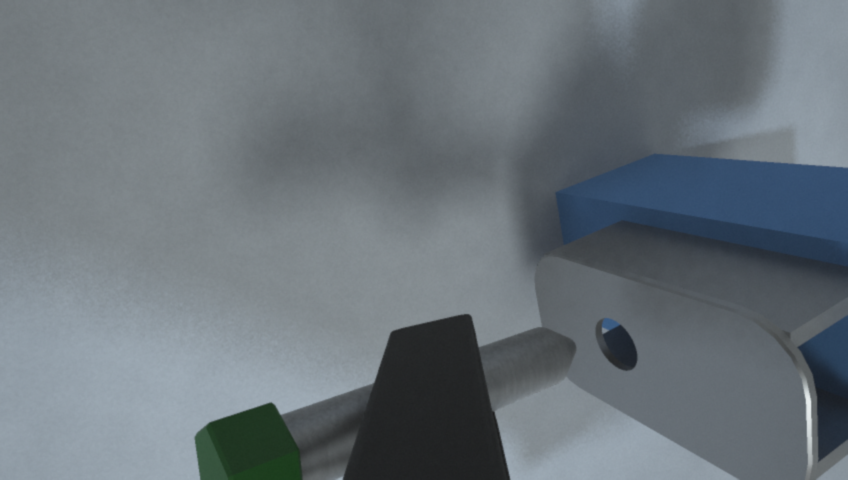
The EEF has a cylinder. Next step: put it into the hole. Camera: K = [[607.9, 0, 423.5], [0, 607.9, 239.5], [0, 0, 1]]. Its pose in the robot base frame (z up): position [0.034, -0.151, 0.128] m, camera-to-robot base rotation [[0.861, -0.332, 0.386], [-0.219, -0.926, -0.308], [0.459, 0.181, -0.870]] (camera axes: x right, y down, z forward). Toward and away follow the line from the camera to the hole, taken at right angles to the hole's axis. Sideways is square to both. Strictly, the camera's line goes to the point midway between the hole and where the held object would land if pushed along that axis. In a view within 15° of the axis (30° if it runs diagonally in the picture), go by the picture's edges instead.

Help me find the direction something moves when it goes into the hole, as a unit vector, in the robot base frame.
[1.00, 0.00, 0.00]

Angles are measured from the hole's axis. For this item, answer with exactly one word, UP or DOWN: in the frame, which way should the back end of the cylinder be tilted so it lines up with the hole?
DOWN

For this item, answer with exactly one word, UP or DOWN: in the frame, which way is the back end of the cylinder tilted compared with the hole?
UP

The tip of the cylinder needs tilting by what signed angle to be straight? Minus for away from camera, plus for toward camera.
+15°

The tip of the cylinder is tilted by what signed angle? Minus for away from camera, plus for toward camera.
-15°

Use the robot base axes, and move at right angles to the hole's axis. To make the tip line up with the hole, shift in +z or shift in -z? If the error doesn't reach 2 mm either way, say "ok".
ok

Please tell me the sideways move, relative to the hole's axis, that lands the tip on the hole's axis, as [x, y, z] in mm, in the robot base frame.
[0.0, -3.5, 1.5]
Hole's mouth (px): [615, 344]
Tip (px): [569, 346]
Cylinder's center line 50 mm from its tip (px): [339, 435]
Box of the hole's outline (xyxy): [595, 318, 637, 370]
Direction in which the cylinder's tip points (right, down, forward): [0.80, -0.15, 0.58]
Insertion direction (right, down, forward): [0.86, -0.33, 0.39]
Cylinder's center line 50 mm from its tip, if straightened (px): [329, 471]
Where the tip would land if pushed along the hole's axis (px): [607, 326]
